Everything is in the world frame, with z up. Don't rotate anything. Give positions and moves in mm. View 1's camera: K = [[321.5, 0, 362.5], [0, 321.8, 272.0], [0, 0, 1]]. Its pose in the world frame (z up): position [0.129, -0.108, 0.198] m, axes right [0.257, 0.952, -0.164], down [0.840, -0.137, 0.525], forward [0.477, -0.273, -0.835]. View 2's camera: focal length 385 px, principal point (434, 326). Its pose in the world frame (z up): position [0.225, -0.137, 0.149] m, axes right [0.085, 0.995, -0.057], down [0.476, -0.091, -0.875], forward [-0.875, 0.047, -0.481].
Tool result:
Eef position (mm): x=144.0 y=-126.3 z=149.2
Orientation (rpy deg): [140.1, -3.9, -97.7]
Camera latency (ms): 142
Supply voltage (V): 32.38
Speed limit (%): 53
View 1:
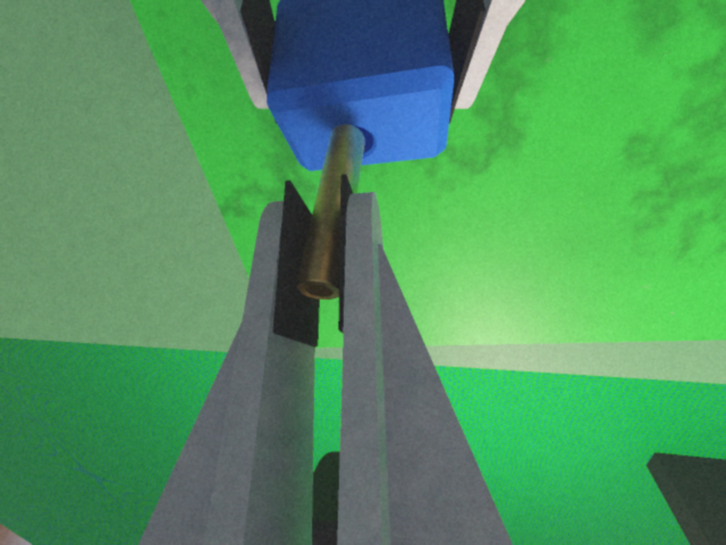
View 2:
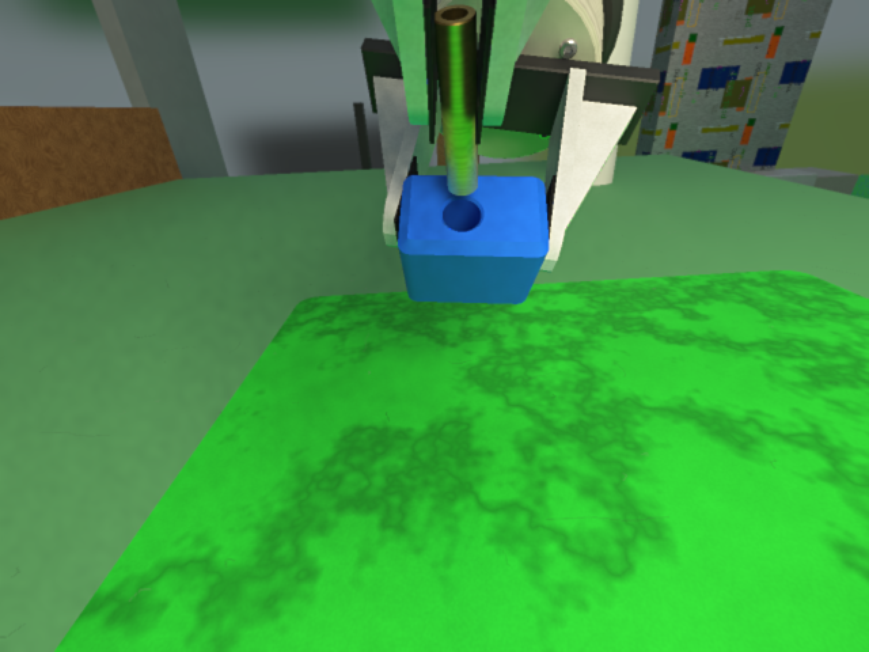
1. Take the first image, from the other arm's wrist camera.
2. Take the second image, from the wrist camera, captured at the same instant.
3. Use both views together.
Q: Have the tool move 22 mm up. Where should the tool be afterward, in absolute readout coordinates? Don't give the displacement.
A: x=144.0 y=-126.3 z=171.2
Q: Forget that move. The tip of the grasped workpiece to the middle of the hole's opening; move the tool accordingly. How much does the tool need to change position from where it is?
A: x=1.7 y=-0.6 z=-5.7
